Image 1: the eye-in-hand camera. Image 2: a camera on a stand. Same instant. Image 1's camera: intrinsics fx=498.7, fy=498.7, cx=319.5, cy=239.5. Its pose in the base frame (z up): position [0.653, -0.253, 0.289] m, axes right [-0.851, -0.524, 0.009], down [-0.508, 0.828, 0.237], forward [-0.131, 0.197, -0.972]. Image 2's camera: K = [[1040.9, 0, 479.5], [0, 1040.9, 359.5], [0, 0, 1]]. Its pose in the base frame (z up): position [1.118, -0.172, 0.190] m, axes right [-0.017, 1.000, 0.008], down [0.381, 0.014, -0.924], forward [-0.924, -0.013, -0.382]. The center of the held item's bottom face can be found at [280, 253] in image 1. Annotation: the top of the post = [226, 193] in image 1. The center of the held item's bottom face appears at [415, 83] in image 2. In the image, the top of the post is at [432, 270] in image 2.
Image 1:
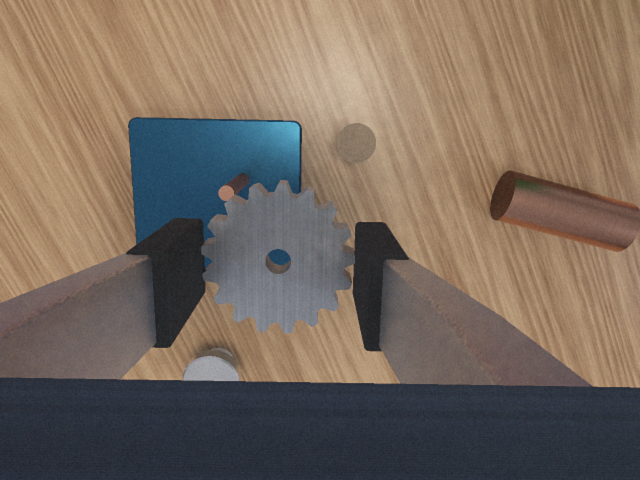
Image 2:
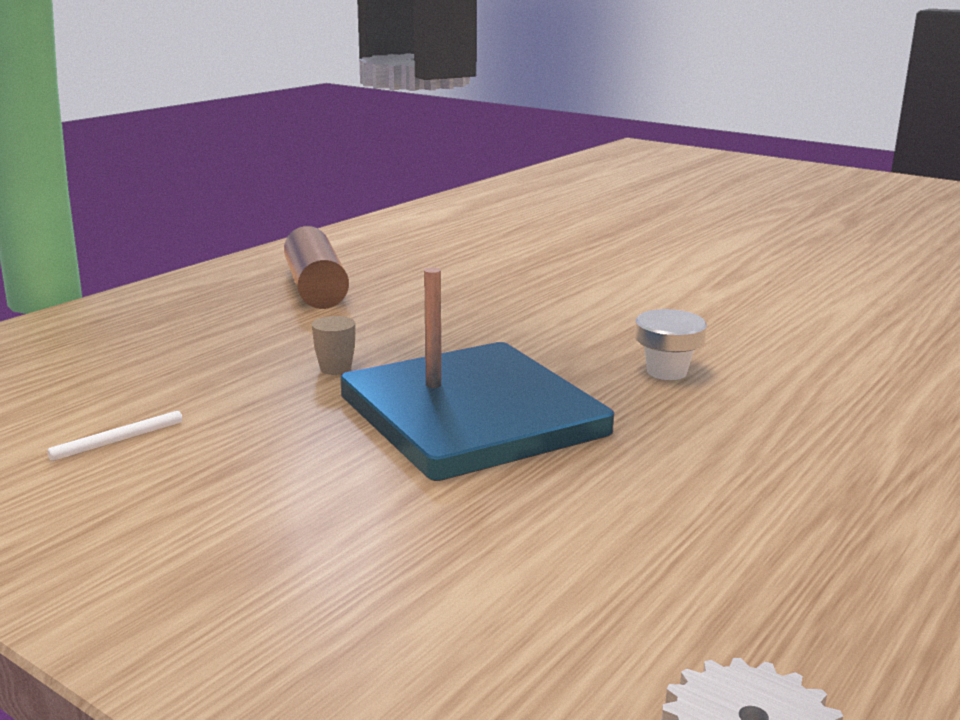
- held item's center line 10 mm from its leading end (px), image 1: [278, 261]
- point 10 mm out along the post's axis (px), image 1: [222, 196]
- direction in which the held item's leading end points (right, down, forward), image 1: [-0.01, -0.24, 0.97]
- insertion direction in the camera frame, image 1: [-0.01, -0.24, 0.97]
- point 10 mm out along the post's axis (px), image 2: [432, 248]
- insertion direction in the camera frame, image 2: [-0.01, 0.92, 0.38]
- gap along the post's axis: 78 mm
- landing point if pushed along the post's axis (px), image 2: [417, 250]
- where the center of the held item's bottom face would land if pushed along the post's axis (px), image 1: [291, 211]
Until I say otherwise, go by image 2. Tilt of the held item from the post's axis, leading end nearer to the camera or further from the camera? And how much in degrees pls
0 deg
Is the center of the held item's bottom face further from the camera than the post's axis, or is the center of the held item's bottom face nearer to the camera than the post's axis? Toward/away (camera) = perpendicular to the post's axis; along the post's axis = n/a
further
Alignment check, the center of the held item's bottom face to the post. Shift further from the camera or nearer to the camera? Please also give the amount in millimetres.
nearer, 32 mm
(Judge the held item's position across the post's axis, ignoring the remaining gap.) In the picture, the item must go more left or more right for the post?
More right
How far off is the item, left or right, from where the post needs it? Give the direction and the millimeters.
7 mm left
